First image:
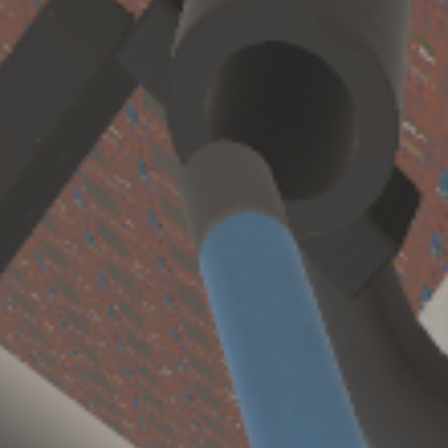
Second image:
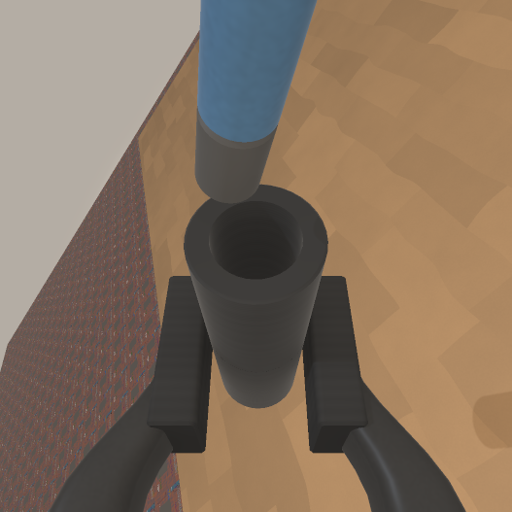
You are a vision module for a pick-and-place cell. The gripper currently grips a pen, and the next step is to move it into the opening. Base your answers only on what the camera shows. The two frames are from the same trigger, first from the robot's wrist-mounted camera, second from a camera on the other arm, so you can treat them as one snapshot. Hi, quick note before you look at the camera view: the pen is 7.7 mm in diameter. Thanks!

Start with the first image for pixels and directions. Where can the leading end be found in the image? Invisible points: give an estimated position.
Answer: [225, 184]

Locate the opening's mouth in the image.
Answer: [282, 123]

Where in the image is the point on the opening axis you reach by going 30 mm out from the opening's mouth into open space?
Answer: [250, 316]

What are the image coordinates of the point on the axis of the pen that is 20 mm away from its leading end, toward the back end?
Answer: [266, 316]

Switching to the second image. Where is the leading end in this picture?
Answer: [227, 178]

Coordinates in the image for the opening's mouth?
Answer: [255, 238]

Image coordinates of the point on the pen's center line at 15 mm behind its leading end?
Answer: [243, 82]

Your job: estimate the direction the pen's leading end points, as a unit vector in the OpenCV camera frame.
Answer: [-0.16, 0.26, 0.95]

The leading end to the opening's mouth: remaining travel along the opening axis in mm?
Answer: 9.0 mm

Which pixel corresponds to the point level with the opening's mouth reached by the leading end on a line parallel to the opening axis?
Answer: [231, 224]

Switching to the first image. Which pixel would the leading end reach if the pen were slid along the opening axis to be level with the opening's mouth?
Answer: [235, 131]

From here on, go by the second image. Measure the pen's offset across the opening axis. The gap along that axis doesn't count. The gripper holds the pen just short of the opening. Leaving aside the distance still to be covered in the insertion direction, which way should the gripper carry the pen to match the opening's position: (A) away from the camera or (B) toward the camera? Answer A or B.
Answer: B

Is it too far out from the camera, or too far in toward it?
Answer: Too far out from the camera, 2.6 mm.

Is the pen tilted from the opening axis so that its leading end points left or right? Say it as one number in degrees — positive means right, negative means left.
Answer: -9.0

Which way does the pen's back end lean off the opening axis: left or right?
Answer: Right

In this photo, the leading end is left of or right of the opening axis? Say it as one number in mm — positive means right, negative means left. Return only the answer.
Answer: -3.1

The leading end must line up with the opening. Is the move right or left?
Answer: Right

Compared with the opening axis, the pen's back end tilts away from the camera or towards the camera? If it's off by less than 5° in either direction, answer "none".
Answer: Towards

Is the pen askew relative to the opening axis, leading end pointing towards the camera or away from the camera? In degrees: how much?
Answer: 11.3° away
